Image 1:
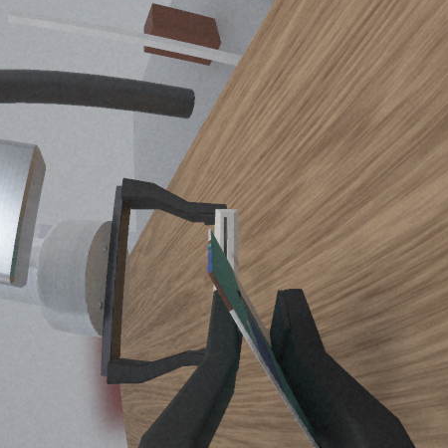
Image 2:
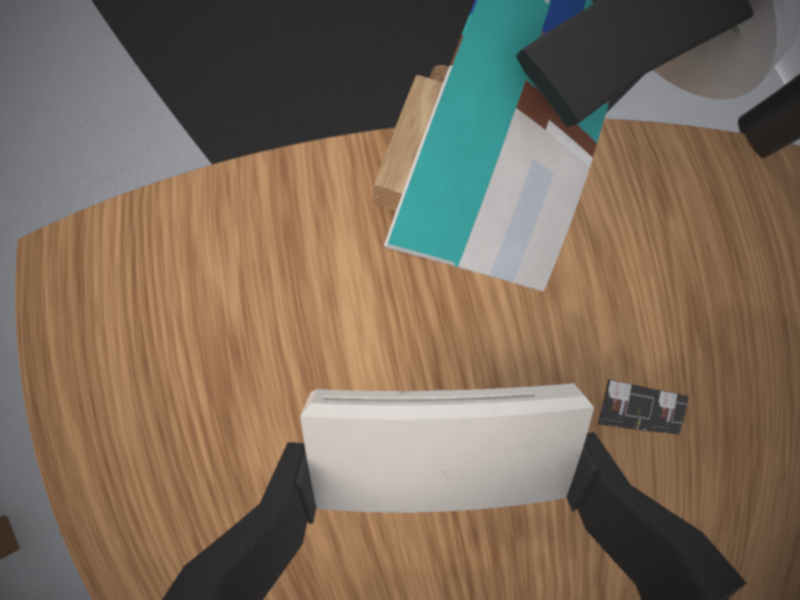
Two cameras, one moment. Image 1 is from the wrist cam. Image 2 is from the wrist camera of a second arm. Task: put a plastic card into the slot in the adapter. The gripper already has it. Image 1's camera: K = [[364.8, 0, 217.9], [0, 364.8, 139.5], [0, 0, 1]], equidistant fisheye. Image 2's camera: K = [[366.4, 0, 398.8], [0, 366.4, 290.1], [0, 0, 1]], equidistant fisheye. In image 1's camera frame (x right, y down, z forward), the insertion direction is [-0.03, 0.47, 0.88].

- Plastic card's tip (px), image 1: [240, 284]
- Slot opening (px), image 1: [225, 268]
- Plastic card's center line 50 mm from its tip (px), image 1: [254, 325]
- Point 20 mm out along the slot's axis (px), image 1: [227, 262]
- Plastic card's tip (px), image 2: [480, 273]
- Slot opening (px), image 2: [431, 399]
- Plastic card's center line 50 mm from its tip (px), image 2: [547, 86]
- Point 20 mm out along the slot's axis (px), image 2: [433, 325]
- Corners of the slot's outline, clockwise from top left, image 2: [326, 396], [530, 393], [532, 396], [325, 399]
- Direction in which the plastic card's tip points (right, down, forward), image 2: [-0.33, 0.91, 0.23]
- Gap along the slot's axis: 31.4 mm
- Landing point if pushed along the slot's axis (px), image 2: [471, 388]
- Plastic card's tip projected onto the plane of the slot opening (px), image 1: [234, 290]
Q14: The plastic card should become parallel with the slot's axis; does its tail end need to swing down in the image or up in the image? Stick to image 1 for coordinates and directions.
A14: Up
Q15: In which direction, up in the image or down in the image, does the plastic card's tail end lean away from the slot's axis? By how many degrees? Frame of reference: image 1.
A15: Down, 19.5°
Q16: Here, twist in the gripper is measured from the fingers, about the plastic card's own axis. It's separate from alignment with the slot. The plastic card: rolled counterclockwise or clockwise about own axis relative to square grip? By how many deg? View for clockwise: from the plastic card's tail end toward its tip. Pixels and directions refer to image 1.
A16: Counterclockwise, 29.1°
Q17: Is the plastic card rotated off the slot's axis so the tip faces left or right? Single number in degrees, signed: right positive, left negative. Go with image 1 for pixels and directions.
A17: 0.0
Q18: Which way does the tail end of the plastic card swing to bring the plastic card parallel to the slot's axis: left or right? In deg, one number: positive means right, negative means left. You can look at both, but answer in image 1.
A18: 0.0
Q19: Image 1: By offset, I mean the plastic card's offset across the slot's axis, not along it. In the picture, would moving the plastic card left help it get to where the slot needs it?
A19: Yes
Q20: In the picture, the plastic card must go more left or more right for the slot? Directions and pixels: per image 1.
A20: More left
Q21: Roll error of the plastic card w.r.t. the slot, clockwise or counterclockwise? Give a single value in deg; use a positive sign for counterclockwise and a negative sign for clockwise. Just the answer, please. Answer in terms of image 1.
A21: 29.2
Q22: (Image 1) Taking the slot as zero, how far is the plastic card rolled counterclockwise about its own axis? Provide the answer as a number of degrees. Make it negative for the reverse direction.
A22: 29.2
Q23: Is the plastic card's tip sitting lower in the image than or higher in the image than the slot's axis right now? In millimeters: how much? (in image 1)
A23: Lower, 11.4 mm
